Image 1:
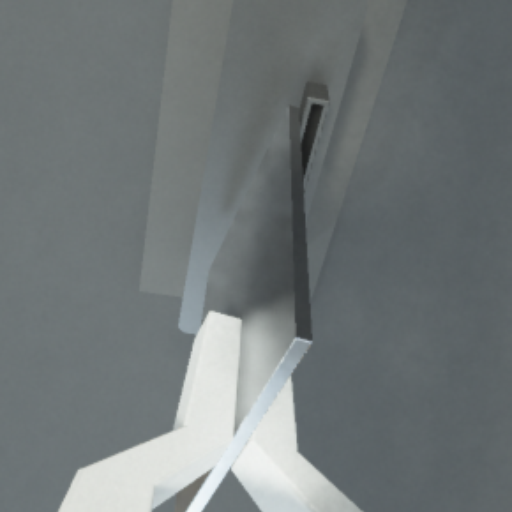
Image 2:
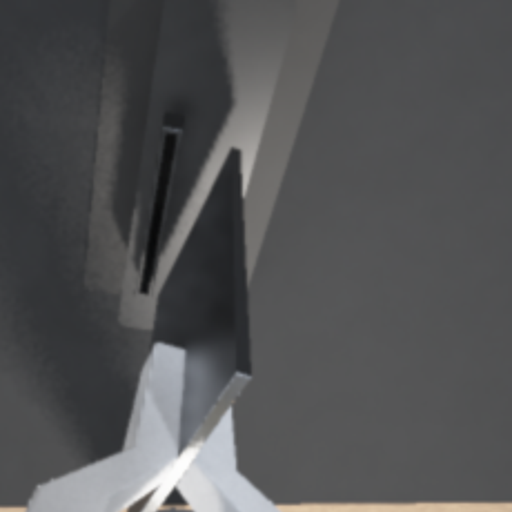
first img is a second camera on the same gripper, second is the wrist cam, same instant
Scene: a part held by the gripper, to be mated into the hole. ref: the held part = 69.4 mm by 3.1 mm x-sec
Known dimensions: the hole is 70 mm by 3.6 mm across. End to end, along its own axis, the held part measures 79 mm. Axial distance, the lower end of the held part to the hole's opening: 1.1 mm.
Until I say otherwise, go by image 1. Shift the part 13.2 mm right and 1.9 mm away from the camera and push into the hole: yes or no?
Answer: No. Turn the part 11 degrees counterclockwise, as seen from its back end. Then make that move, and guide it straight in.
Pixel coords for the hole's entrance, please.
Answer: (292,199)
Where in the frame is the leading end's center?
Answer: (249,196)
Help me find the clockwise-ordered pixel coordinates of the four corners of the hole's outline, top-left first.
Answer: (311,103), (324,105), (276,279), (265,278)
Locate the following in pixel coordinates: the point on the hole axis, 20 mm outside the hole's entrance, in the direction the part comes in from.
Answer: (293,244)
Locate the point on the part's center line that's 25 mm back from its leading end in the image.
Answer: (245,253)
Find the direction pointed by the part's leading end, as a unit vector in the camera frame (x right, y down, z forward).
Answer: [0.00, -0.49, 0.87]
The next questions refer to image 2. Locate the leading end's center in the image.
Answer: (195,229)
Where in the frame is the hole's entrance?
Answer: (156,222)
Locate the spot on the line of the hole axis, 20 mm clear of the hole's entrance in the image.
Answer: (149,263)
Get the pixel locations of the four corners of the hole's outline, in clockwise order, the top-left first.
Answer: (165,132), (177,134), (148,294), (138,293)
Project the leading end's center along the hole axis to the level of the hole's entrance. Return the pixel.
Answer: (195,227)
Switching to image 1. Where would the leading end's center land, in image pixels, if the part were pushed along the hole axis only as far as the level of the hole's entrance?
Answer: (250,194)
